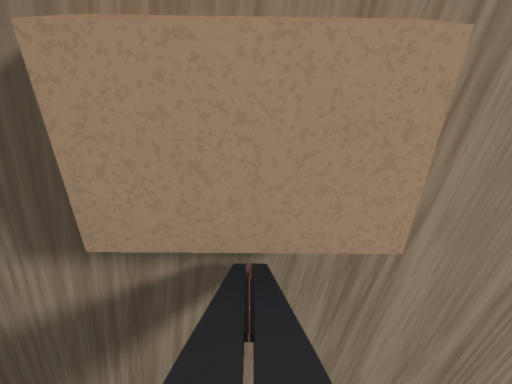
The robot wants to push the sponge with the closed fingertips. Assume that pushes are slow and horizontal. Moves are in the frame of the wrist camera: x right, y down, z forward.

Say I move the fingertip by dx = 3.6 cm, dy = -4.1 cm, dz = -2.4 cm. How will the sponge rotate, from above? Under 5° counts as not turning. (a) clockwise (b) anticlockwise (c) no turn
b

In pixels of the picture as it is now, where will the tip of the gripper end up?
(361, 155)
